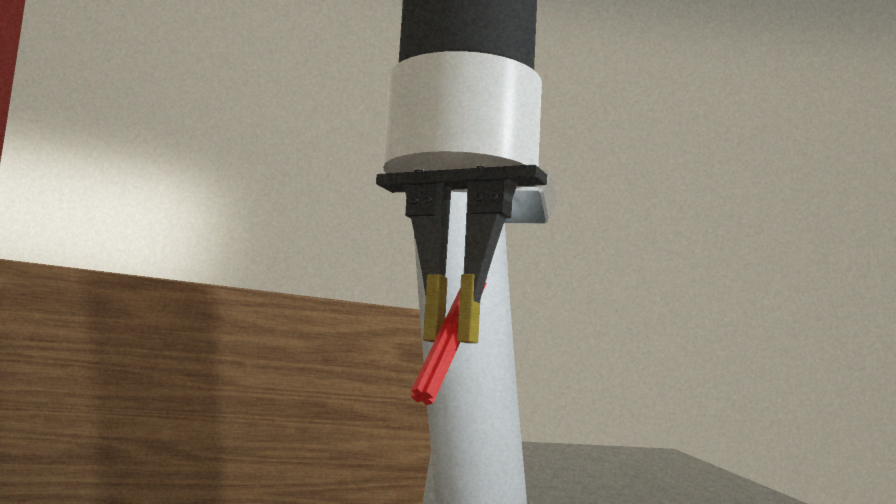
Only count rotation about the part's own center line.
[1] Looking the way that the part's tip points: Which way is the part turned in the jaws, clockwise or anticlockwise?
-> Clockwise
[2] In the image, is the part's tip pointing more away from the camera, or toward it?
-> Toward
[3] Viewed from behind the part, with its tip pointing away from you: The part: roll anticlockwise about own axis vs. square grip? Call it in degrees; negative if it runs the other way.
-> -26.4
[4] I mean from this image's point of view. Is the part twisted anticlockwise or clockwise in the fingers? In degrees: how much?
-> 26.4° anticlockwise
